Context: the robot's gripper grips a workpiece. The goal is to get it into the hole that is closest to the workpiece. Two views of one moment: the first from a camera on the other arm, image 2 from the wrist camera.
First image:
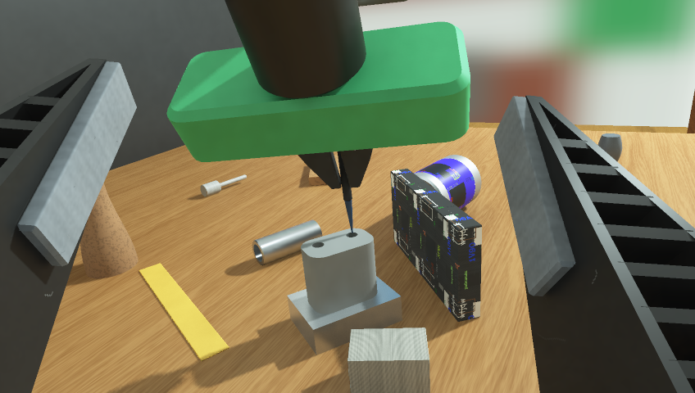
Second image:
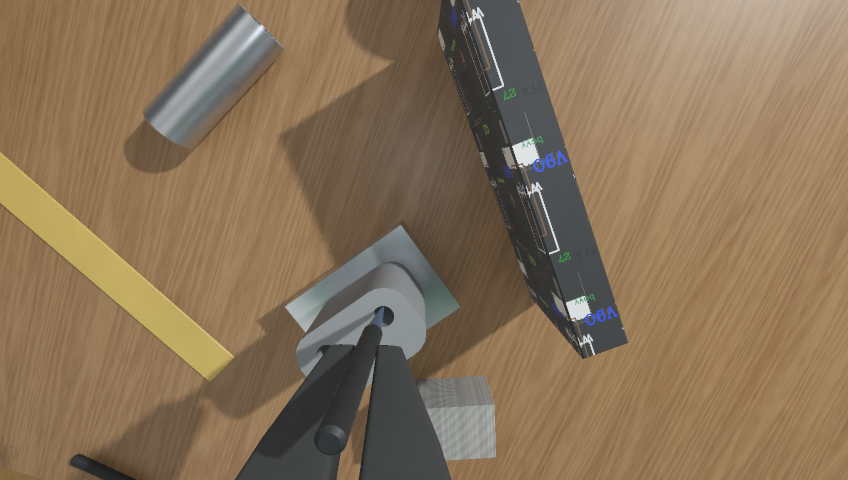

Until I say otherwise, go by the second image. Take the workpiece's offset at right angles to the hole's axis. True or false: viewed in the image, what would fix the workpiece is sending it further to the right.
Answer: True
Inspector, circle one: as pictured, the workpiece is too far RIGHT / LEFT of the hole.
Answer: Left
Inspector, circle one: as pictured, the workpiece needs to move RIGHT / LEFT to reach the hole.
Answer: Right
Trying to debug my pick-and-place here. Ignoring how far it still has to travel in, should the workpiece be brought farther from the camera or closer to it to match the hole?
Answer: Farther
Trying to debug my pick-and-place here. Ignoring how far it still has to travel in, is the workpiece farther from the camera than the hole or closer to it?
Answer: Closer
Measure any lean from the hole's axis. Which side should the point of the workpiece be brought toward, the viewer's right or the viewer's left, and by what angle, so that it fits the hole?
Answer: The viewer's left, 3°
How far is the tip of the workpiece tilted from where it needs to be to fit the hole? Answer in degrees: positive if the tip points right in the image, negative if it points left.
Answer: +3°
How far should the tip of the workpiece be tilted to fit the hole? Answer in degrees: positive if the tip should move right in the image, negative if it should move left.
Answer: -3°
